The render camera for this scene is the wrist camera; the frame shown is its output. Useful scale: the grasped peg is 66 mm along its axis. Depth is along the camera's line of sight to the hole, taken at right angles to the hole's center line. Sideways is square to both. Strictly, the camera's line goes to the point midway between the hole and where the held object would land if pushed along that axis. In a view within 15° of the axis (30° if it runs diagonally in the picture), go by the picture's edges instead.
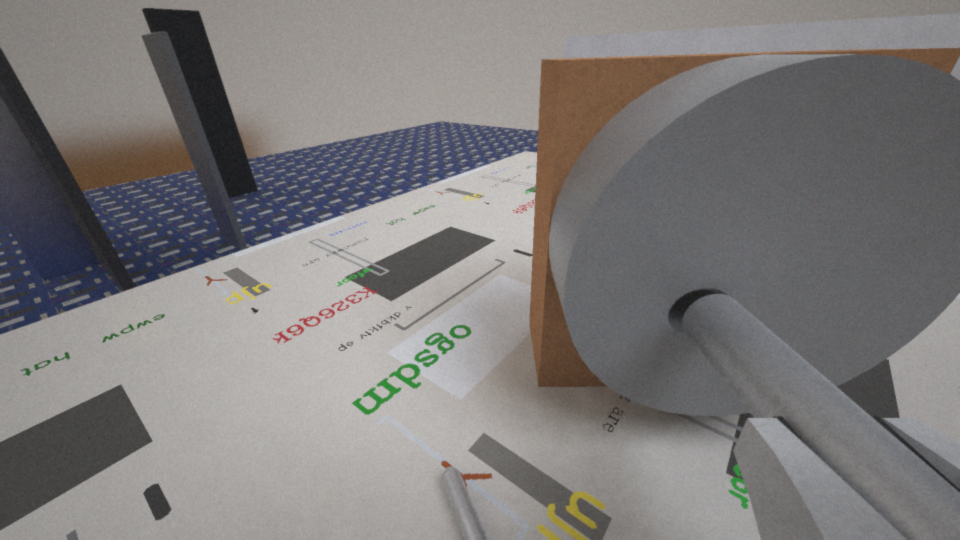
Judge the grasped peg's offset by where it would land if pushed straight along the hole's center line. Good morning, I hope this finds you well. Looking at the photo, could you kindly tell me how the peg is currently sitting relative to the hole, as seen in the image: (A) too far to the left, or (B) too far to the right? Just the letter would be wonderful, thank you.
B
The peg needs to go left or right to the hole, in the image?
Left
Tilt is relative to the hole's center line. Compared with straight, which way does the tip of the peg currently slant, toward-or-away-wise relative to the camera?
Away from the camera
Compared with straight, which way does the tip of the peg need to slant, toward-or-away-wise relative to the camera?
Toward the camera
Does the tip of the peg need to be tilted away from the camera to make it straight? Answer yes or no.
no
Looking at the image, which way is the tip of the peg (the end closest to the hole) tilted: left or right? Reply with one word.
left
